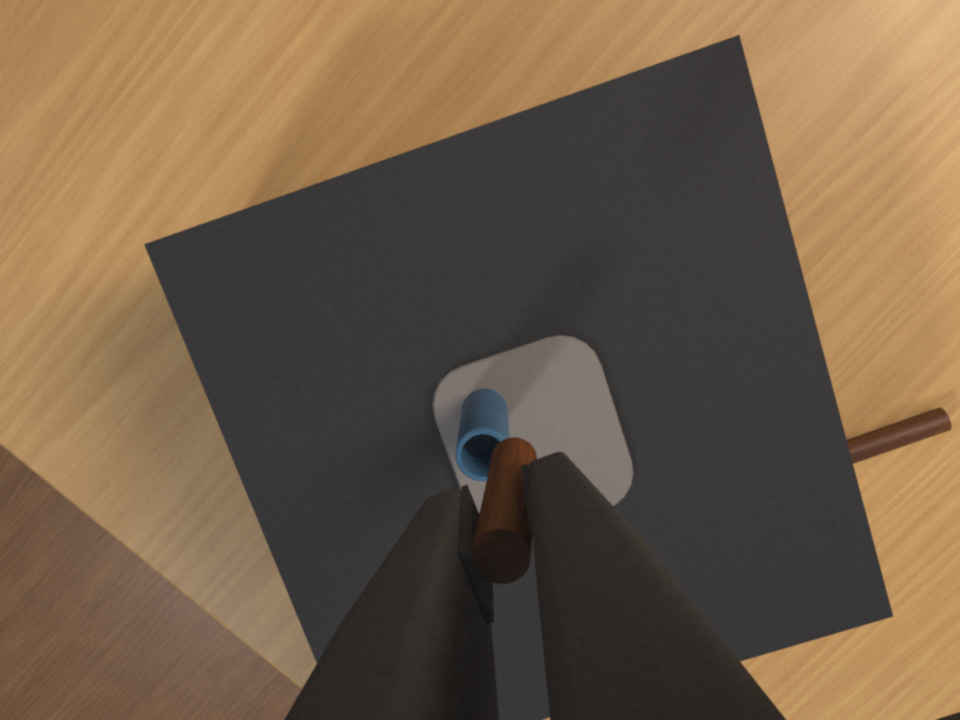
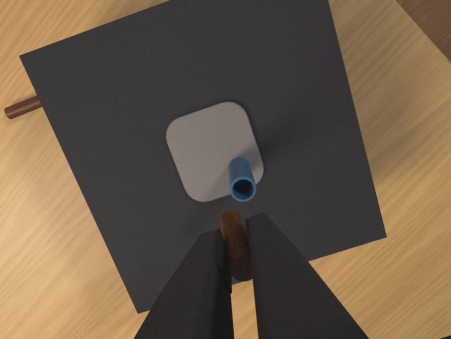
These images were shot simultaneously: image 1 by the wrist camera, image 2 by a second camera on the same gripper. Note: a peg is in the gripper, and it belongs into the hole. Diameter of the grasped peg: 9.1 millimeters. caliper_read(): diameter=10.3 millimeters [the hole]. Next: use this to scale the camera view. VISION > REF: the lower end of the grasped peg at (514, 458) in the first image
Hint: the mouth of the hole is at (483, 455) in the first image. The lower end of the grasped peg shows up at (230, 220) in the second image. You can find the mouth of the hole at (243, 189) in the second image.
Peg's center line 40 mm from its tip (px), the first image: (502, 547)
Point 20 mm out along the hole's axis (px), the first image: (482, 485)
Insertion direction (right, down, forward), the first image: [0.01, -0.19, 0.98]
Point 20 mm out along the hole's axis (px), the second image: (245, 204)
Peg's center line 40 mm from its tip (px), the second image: (243, 264)
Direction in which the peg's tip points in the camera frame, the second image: [-0.09, -0.23, 0.97]
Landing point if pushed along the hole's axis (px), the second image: (229, 202)
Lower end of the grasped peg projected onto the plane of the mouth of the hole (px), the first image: (511, 428)

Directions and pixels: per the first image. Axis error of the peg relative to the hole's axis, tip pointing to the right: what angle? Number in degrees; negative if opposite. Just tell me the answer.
4

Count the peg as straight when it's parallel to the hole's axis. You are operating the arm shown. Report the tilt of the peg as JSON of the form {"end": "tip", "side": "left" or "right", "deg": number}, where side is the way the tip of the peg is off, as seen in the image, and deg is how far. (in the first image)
{"end": "tip", "side": "right", "deg": 4}

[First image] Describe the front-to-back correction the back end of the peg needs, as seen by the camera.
Leaning toward the camera

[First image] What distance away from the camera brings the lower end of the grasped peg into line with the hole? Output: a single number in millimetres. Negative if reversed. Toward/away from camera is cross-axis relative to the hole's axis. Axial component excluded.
6.3

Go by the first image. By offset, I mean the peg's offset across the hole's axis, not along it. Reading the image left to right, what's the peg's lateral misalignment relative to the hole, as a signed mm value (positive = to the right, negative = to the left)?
+6.7 mm

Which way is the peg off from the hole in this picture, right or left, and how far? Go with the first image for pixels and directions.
Right, 6.7 mm

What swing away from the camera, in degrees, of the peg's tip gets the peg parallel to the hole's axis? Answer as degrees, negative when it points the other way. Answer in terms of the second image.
-1

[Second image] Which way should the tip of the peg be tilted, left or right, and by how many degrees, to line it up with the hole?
Right, 4 degrees

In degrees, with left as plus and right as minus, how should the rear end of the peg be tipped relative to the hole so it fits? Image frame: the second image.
+4°
